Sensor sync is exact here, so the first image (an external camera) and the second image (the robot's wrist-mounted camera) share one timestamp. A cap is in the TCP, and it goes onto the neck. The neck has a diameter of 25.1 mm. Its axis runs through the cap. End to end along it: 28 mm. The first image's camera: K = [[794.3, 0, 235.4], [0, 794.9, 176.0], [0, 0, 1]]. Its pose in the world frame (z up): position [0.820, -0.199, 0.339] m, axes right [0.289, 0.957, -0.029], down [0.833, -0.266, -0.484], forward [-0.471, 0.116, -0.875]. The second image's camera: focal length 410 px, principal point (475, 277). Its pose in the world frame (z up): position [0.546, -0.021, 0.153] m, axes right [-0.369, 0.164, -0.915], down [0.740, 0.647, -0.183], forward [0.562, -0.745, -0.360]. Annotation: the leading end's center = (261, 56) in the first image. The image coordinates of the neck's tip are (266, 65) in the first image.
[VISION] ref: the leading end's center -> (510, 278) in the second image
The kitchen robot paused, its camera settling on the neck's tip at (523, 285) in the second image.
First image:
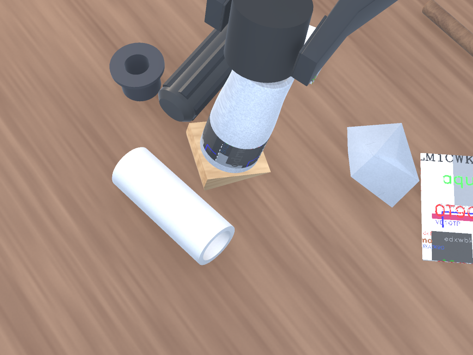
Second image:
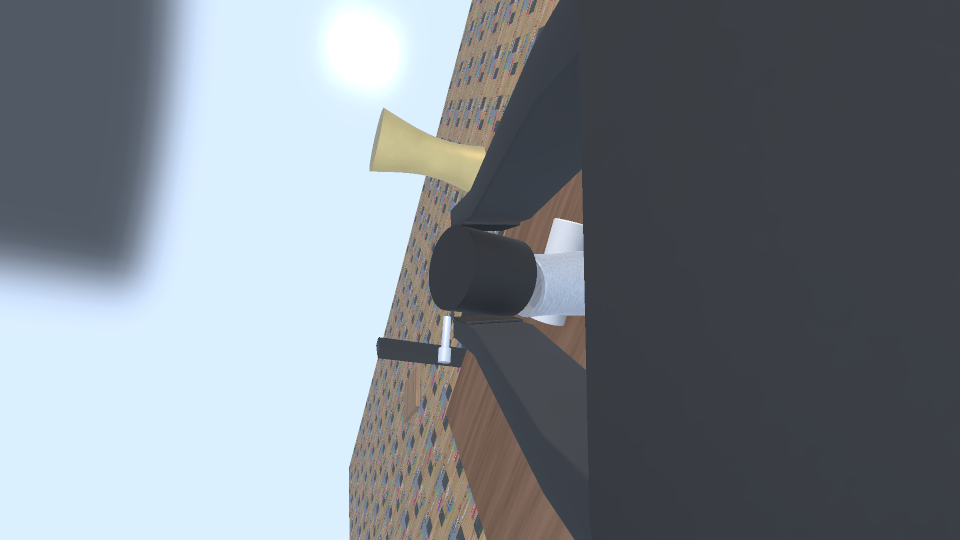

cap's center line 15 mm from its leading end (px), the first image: (267, 27)
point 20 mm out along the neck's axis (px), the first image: (282, 31)
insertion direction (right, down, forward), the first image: [-0.26, 0.54, 0.80]
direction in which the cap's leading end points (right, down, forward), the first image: [-0.13, 0.62, 0.77]
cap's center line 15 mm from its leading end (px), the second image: (479, 272)
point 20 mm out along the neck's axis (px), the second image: (482, 287)
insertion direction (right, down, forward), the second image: [0.82, -0.02, 0.57]
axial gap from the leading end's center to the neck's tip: 5.0 mm
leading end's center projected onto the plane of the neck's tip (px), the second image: (519, 277)
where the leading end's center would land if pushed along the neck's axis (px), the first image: (257, 64)
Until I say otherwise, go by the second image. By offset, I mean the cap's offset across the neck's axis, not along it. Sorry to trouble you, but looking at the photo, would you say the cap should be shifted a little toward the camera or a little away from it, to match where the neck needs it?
toward
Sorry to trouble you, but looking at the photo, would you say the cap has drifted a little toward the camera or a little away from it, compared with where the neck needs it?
away
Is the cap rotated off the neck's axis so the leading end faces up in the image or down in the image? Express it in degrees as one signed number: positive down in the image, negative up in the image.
9
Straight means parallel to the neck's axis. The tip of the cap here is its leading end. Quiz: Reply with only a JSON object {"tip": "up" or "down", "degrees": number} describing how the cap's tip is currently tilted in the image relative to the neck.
{"tip": "down", "degrees": 9}
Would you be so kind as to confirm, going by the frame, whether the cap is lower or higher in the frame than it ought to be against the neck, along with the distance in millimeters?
Higher, 3.2 mm
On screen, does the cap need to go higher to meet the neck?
No
